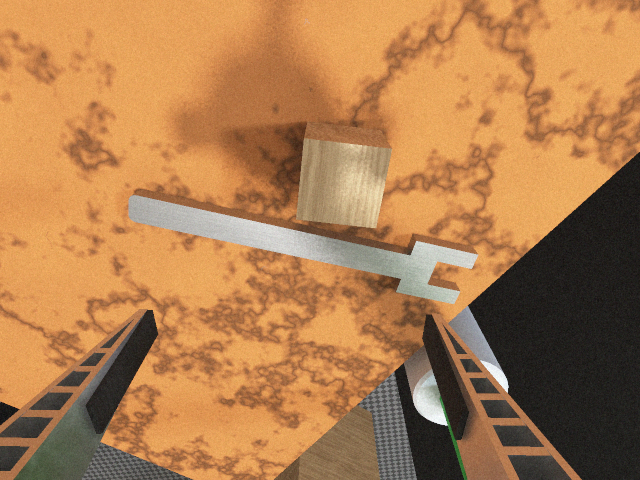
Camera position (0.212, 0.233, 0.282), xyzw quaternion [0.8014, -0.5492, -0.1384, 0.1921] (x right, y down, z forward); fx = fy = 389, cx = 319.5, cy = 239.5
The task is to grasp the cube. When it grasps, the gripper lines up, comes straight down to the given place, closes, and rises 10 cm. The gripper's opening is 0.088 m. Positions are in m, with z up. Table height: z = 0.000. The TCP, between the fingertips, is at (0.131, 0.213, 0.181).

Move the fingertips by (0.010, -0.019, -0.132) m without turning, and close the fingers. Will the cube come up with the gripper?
Yes.

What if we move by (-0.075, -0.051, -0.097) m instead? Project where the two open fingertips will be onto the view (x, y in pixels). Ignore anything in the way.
(270, 332) and (404, 334)

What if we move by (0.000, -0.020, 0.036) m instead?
(179, 435) and (525, 441)

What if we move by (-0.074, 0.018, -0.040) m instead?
(124, 369) and (302, 372)

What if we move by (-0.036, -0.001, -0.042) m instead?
(179, 320) and (368, 323)

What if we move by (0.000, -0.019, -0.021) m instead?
(225, 300) and (455, 304)

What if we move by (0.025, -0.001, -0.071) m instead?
(226, 184) and (417, 187)

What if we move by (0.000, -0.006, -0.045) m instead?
(209, 258) and (412, 261)

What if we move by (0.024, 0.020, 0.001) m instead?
(99, 243) and (401, 248)
